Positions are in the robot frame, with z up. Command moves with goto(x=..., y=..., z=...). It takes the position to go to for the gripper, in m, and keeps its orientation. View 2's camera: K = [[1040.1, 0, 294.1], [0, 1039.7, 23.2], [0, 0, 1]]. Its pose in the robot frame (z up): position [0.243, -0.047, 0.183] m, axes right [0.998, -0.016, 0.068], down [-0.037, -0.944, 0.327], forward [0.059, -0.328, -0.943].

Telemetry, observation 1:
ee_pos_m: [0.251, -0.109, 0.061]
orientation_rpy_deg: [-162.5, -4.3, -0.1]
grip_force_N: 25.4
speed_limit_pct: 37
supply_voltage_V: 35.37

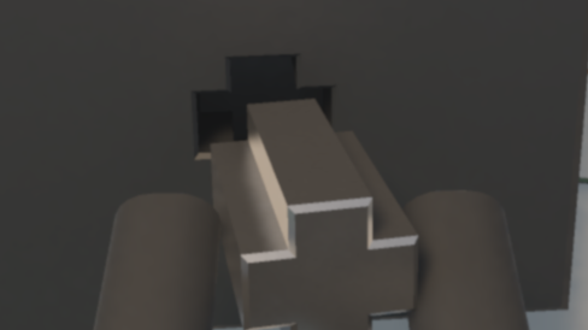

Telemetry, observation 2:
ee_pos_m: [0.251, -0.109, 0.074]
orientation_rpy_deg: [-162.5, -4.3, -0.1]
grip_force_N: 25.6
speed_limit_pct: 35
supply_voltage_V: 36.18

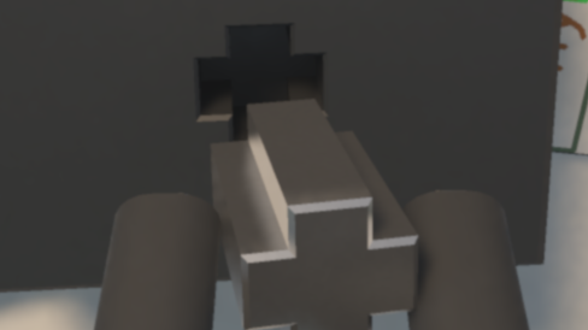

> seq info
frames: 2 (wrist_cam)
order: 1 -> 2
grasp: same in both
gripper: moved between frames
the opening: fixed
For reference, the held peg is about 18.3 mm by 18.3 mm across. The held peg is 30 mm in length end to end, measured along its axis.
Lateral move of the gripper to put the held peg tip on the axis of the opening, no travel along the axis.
goto(x=0.249, y=-0.108, z=0.074)
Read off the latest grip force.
25.6 N
